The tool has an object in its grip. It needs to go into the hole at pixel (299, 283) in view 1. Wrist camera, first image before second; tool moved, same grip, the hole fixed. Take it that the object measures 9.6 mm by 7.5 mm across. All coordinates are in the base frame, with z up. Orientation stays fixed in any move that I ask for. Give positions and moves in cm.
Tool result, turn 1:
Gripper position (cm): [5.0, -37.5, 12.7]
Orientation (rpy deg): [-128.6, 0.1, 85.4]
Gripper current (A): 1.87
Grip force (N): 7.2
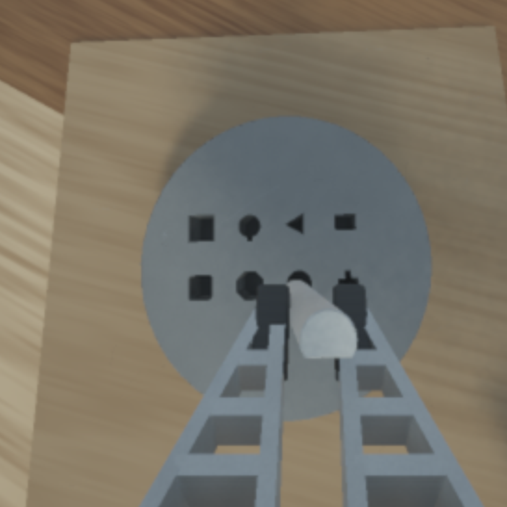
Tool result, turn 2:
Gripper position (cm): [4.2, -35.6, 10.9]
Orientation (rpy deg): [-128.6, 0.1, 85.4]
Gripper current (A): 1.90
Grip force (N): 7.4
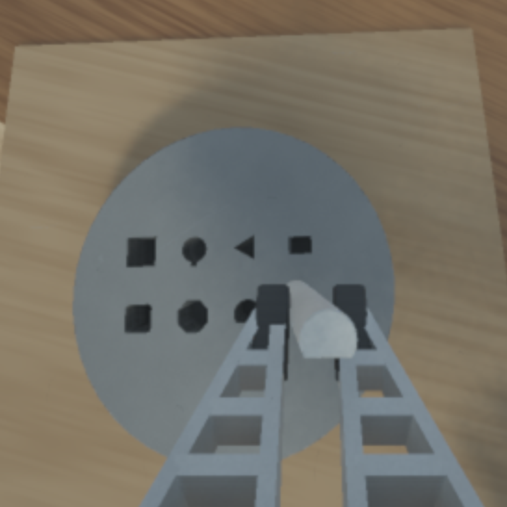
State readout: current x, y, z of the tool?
[4.2, -35.6, 10.9]
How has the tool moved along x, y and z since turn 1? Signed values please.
[-0.8, 1.9, -1.8]
